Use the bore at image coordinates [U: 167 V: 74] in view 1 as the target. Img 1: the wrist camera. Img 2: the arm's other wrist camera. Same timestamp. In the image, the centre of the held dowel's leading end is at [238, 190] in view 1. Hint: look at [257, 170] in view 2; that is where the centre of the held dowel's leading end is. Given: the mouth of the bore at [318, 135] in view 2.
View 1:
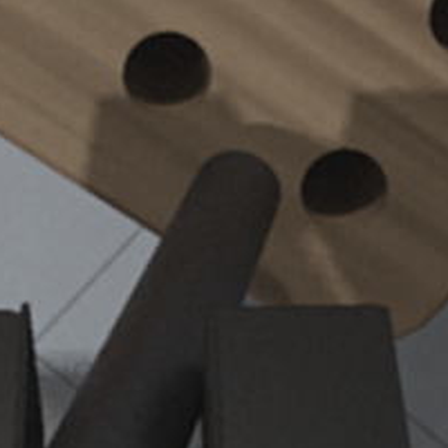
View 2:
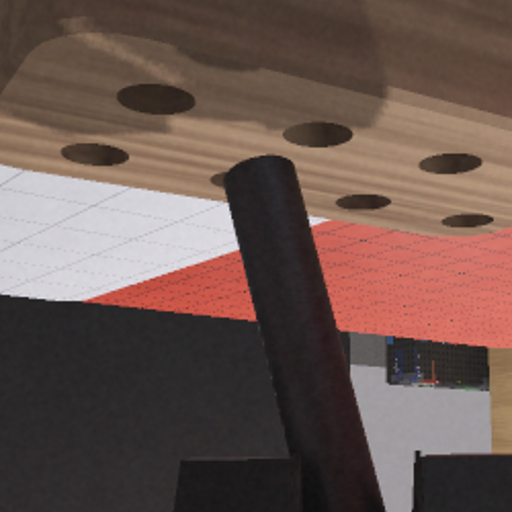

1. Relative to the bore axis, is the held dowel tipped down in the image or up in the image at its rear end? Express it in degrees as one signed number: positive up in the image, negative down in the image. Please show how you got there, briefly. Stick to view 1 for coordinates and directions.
Tip at [238, 190]
50 mm back along its center line: [134, 416]
If it were straight, that would be at [284, 376]
The difference has a component of 49.9 px down in the image
At about 11.48 px/mm, that's 49.9 / 11.48 = 4.3 mm
Its rear end leans asin(4.3 / 50) = 5° that way, so its tip points up in the image
=> -5
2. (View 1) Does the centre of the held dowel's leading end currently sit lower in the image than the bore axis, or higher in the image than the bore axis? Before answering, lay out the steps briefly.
Tip at [238, 190], bore at [167, 74]
Gap along the axis ≈ 9.1 mm
Pushed straight in, it lands at [232, 167]
Its miss has a component of 92.3 px down in the image
Scale that way ≈ 8.2 px/mm
Offset = 92.3 / 8.2 = 11.3 mm
=> lower
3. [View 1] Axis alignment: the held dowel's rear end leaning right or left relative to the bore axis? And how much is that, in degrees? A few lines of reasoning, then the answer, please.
Tip at [238, 190]
50 mm back along its center line: [134, 416]
If it were straight, that would be at [284, 376]
The difference has a component of 148.3 px left
At about 12.51 px/mm, that's 148.3 / 12.51 = 11.9 mm
Its rear end leans asin(11.9 / 50) = 14° that way, so its tip points right
=> 14 degrees left
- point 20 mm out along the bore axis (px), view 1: [172, 116]
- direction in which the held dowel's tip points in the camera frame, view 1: [0.25, -0.34, 0.91]
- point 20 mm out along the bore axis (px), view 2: [319, 266]
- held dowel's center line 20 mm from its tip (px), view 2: [292, 307]
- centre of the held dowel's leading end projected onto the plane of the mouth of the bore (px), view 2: [257, 106]
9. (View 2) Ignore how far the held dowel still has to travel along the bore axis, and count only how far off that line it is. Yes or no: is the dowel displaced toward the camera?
Yes
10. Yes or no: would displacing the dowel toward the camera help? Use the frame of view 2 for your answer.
No
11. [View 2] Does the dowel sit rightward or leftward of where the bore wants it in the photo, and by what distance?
Leftward, 8.6 mm
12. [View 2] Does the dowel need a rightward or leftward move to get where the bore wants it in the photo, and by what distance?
Rightward, 8.6 mm
